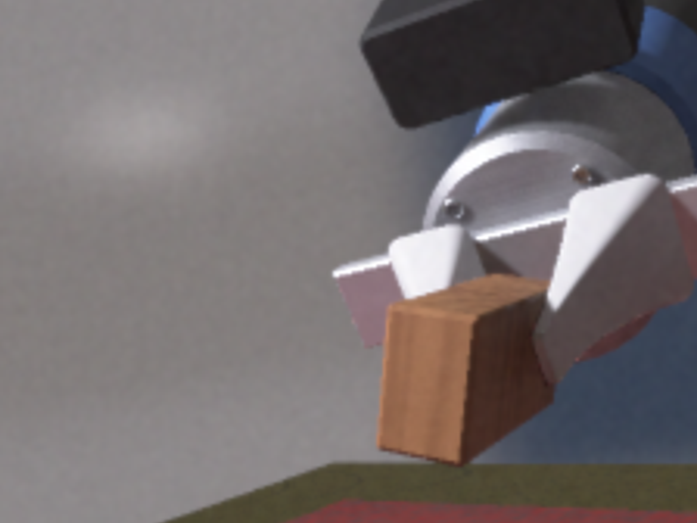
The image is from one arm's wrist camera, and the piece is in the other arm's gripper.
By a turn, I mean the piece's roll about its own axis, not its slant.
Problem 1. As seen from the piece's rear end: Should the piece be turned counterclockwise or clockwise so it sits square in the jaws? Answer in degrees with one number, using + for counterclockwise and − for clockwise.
-20
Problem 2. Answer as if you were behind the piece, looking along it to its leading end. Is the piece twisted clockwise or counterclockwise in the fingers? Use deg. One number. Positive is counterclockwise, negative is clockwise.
+20
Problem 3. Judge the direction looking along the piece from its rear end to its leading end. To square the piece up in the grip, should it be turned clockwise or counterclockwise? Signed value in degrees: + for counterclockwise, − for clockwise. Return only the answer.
-20
